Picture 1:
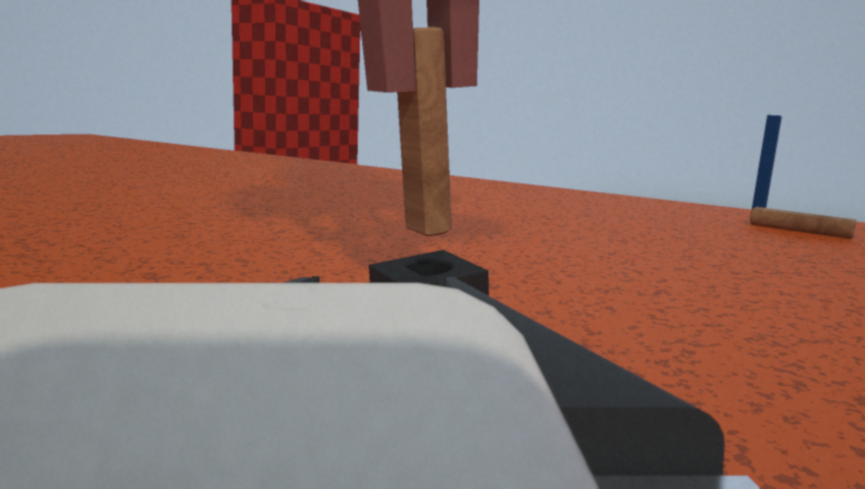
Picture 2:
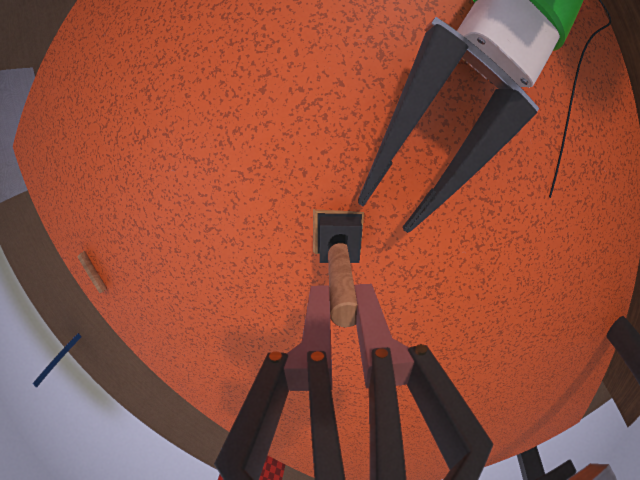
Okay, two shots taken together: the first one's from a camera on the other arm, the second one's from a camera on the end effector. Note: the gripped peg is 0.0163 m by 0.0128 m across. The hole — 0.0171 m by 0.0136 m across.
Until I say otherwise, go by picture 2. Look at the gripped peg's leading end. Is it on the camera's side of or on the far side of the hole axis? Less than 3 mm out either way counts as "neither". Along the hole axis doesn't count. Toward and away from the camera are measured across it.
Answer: neither

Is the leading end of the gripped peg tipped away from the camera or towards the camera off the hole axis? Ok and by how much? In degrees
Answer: 0 deg

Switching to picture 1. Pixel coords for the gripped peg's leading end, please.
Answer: (427, 230)

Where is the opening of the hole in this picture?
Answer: (426, 266)

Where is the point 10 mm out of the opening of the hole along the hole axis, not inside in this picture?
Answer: (425, 238)

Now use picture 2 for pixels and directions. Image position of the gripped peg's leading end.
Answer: (340, 253)

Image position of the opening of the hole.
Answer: (340, 245)

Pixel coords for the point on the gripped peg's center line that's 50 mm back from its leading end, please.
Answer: (345, 299)

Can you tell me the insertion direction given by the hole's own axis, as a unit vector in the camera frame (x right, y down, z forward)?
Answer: [0.00, -0.42, 0.91]

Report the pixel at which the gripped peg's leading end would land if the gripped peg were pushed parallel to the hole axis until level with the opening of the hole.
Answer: (339, 245)

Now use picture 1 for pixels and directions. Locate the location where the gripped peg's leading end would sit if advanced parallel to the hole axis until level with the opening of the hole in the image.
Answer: (429, 266)
